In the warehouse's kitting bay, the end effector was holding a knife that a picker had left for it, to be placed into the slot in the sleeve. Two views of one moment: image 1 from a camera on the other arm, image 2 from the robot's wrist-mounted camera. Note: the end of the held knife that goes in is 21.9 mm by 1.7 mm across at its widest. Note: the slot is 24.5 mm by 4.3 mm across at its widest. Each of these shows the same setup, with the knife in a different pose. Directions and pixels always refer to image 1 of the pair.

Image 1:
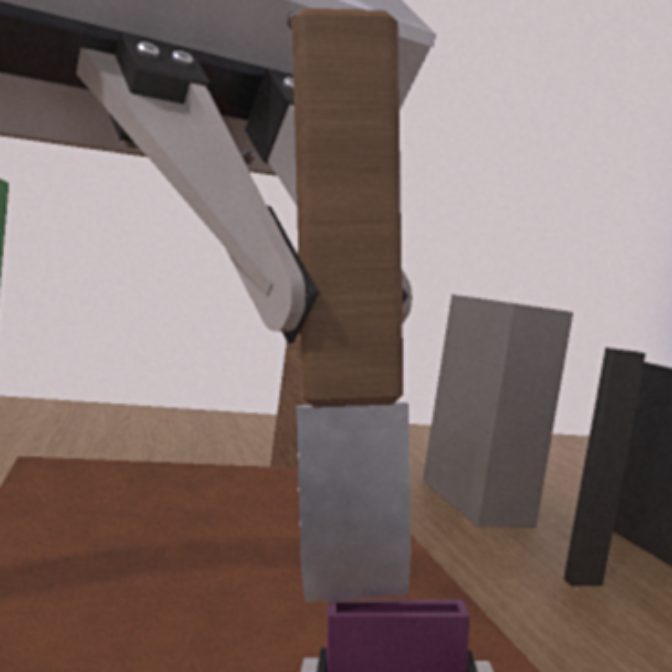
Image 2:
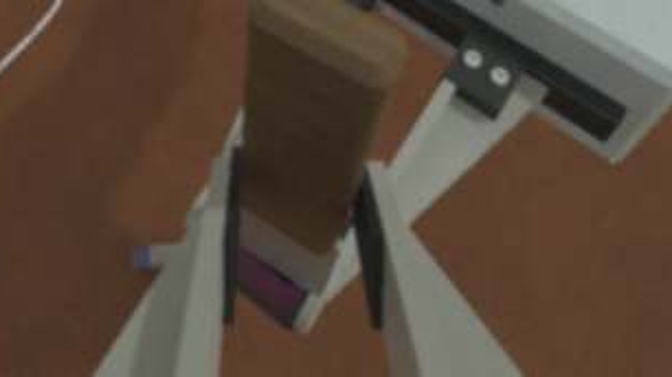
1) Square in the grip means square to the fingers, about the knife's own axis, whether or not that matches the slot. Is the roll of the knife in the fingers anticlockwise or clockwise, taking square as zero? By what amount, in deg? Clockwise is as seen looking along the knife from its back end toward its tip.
29 degrees clockwise
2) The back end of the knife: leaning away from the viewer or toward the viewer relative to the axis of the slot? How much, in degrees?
1 degree toward
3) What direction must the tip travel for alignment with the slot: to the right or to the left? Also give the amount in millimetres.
8.1 mm right
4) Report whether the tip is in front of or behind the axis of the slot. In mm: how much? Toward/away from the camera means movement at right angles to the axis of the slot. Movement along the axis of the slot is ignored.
0.8 mm behind
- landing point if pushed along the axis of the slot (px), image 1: (356, 605)
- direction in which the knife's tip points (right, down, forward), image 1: [0.02, 1.00, 0.07]

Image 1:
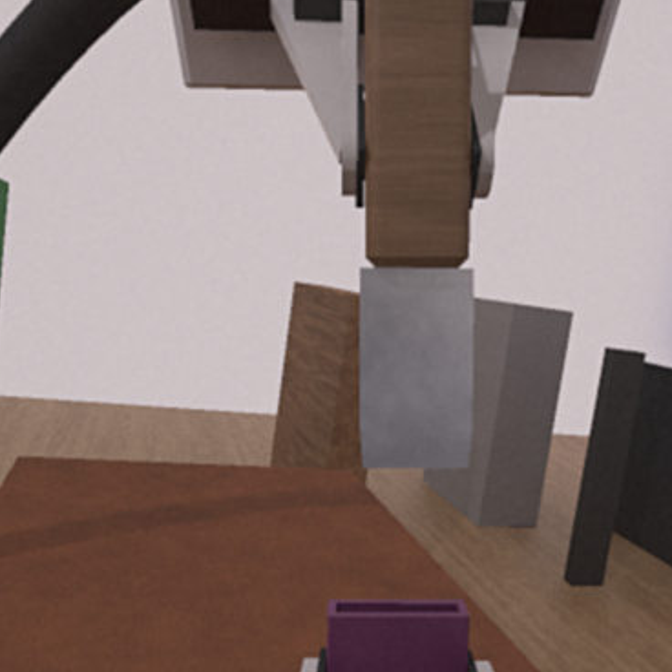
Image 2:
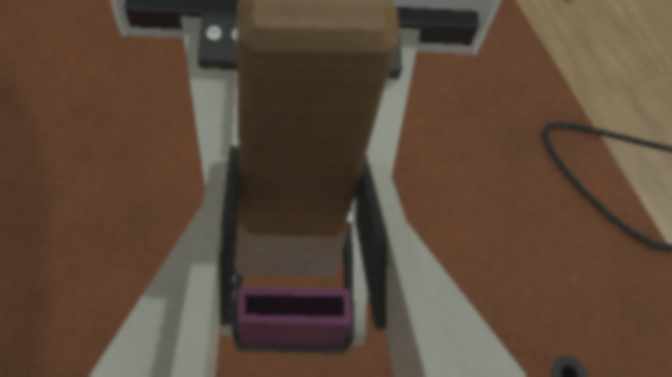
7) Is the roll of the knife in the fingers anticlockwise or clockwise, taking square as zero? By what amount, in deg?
0 degrees
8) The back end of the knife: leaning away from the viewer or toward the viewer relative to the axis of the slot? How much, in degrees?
1 degree toward
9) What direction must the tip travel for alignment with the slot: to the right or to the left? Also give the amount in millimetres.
3.1 mm left
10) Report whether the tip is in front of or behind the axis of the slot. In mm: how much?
0.2 mm behind
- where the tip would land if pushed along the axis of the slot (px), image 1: (412, 608)
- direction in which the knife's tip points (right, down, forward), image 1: [0.00, 1.00, 0.07]
